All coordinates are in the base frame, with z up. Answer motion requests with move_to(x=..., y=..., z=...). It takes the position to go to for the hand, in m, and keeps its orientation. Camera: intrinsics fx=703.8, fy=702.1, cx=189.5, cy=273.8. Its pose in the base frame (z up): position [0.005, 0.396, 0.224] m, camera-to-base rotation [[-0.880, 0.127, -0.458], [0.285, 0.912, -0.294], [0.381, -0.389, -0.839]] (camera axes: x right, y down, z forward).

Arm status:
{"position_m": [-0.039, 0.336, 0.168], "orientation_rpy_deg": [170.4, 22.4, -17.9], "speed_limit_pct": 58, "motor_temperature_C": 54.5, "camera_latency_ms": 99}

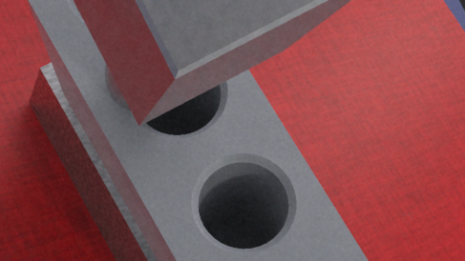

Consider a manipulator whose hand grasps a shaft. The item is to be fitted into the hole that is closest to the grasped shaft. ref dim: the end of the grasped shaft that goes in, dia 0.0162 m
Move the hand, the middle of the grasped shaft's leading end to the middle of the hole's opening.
move_to(x=-0.046, y=0.340, z=0.168)
